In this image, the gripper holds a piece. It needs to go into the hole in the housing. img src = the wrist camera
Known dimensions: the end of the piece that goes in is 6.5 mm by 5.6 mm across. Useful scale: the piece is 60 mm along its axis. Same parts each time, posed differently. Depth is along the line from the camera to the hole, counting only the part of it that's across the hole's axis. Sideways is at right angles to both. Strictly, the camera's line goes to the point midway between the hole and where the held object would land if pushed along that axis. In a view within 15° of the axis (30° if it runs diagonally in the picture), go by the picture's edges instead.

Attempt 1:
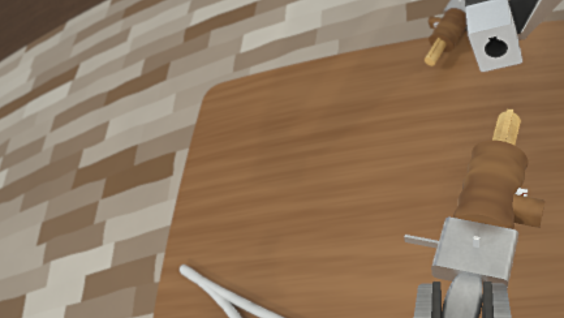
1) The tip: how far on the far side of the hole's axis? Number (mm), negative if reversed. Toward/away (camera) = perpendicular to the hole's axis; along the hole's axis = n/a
+5
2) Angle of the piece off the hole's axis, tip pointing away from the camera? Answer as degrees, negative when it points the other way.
-2
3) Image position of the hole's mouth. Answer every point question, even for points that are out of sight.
(496,48)

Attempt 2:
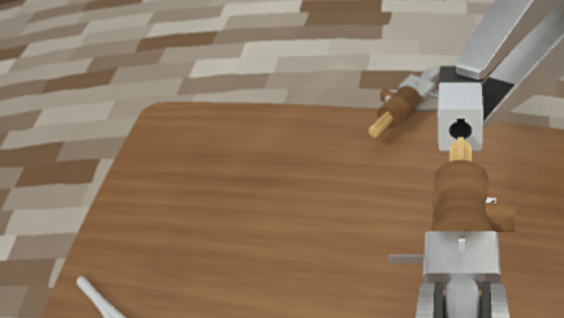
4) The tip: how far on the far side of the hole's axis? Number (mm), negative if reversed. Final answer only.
0
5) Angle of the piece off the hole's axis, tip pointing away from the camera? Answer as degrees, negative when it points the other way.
0
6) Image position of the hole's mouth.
(460,130)

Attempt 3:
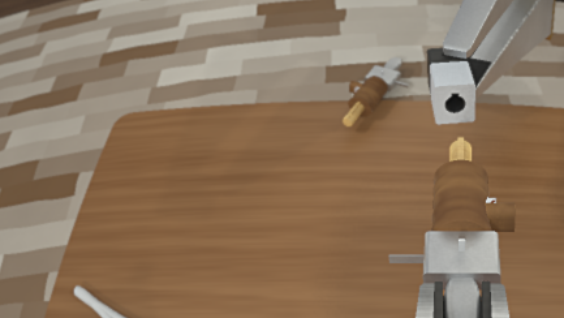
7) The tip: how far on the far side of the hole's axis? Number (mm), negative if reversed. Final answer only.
-5
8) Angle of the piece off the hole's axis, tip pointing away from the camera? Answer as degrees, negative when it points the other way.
+2
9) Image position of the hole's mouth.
(455,104)

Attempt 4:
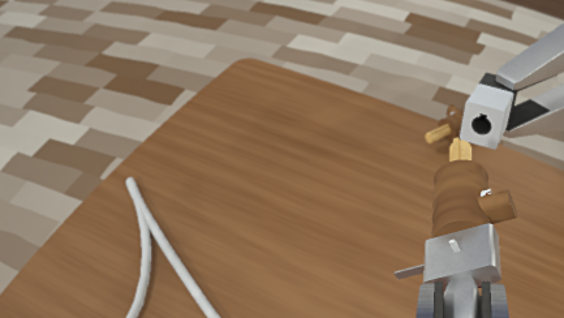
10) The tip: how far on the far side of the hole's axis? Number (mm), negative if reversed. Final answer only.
-6
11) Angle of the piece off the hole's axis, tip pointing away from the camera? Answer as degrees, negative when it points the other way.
0
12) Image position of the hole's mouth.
(481,125)

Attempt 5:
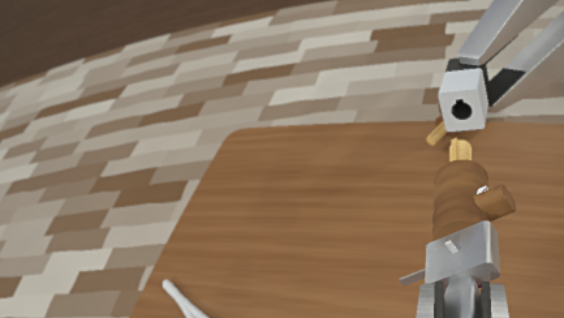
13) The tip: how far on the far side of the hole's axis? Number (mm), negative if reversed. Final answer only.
-4
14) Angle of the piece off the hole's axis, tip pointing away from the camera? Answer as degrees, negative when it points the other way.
-2
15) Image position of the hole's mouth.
(461,111)

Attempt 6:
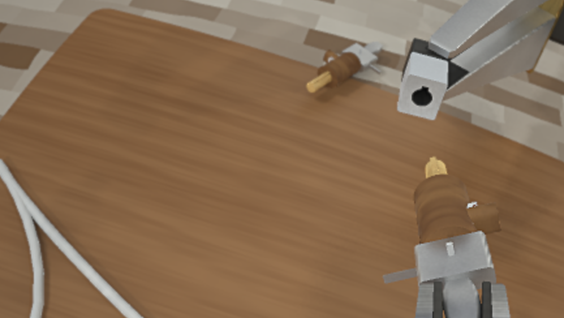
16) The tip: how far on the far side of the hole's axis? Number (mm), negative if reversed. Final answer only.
+4
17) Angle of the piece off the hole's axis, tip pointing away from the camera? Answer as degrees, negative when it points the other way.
+8
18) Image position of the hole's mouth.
(421,97)

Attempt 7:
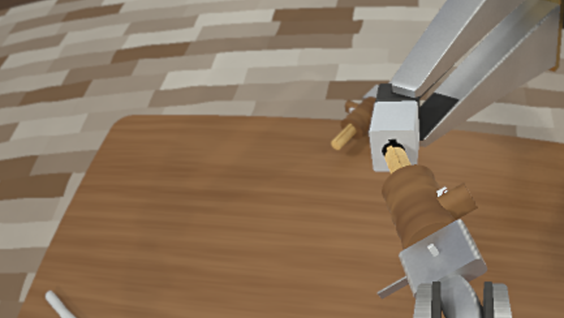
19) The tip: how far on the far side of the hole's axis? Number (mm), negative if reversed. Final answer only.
-2
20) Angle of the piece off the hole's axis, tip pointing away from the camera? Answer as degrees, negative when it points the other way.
+4
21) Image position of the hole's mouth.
(393,151)
